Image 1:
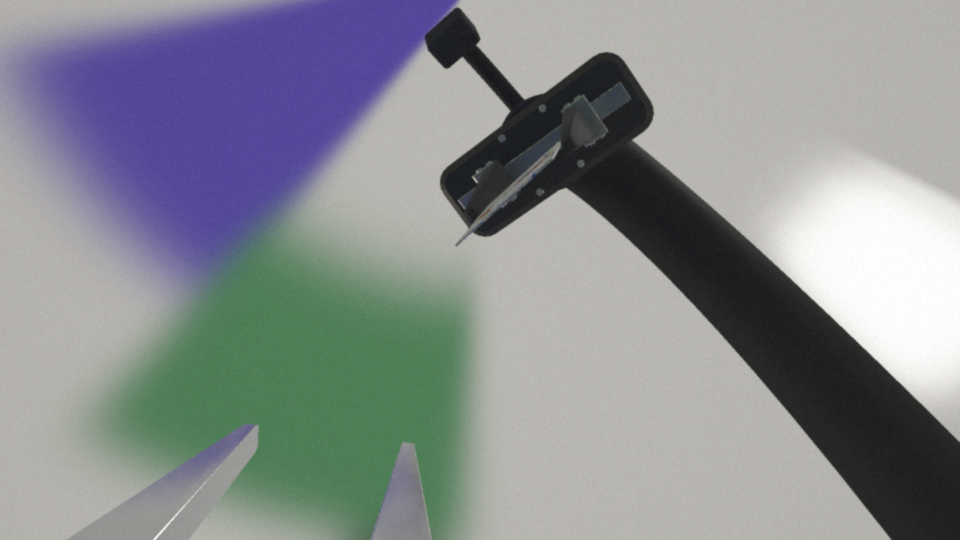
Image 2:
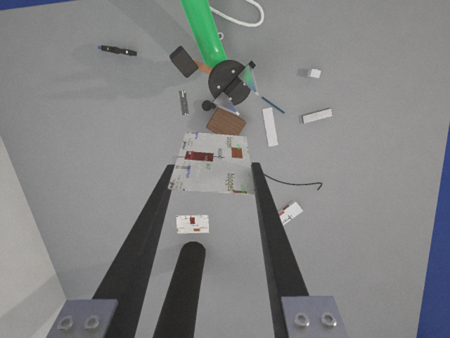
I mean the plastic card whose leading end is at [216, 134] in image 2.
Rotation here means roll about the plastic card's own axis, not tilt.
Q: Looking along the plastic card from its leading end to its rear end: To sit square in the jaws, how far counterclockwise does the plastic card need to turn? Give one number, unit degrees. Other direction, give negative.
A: -7
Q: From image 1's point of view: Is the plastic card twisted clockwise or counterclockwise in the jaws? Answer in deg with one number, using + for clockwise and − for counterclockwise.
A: -7
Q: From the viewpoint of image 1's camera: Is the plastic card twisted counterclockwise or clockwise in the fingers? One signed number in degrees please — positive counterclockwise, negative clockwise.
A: 7
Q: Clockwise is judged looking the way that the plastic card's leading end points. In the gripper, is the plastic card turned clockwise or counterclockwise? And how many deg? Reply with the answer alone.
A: clockwise, 7°
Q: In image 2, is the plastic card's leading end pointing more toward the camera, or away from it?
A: away
